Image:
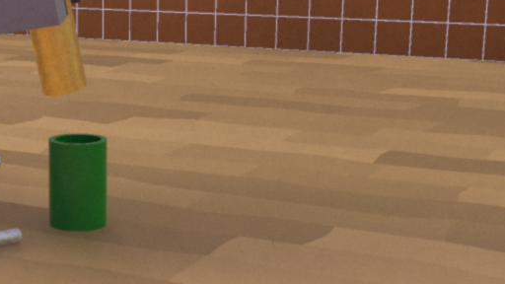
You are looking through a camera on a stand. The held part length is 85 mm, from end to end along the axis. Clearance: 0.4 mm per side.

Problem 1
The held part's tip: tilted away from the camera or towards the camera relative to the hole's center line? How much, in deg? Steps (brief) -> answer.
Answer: If it were straight, the held part would be seen about 81° from end-on
It's seen about 73° from end-on
Its top leans 81 - 73 = 8° towards the camera, so its tip points away from the camera
Answer: away, 8 degrees
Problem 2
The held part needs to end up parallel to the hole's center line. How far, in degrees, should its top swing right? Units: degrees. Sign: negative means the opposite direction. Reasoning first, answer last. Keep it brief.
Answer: Tip at (64, 88)
20 mm back along its center line: (53, 31)
If it were straight, that would be at (64, 28)
The difference has a component of 11.3 px left
At about 2.99 px/mm, that's 11.3 / 2.99 = 3.8 mm
Its top leans asin(3.8 / 20) = 11° that way, so its tip points right
Answer: 11
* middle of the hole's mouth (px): (77, 138)
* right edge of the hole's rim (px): (101, 138)
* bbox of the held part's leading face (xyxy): [42, 80, 86, 96]
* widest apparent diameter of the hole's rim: 47 px
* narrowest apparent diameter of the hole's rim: 9 px
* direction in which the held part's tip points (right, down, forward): [0.21, 0.91, 0.36]
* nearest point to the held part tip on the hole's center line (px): (77, 88)
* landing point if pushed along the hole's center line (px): (64, 138)
